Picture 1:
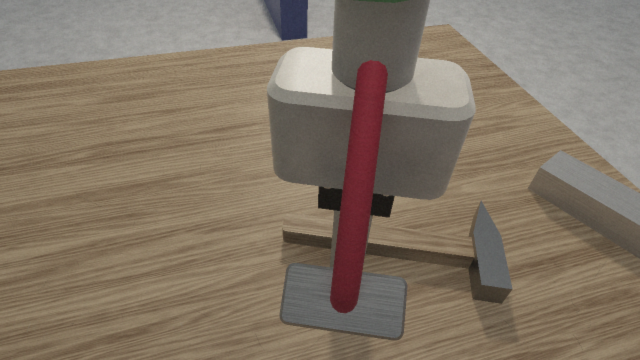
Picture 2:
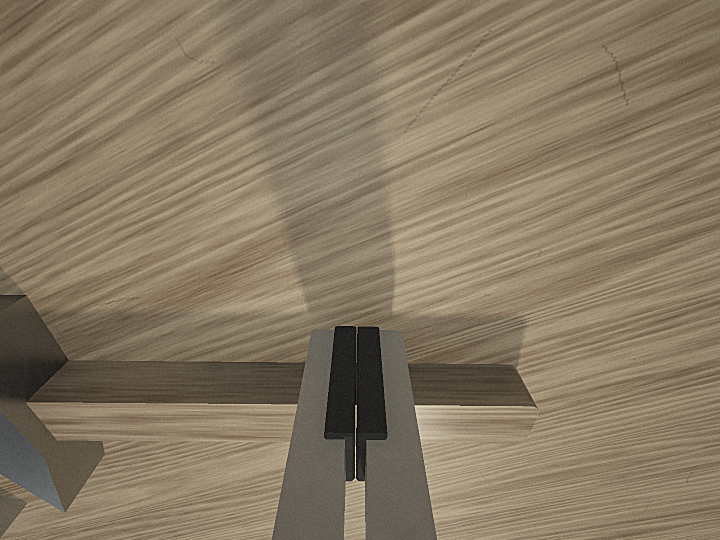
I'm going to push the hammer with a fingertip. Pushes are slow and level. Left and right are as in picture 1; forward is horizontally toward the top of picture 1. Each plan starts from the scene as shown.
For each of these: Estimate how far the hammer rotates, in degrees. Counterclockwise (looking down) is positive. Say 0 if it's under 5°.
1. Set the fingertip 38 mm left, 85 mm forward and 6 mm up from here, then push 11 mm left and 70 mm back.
14
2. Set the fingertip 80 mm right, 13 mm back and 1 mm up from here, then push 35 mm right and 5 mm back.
28
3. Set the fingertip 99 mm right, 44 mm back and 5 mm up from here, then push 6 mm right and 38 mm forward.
0
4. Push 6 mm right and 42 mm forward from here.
-19
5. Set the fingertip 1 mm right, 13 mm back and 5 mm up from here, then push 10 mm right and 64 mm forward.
-25
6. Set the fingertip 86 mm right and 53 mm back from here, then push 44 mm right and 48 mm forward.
30
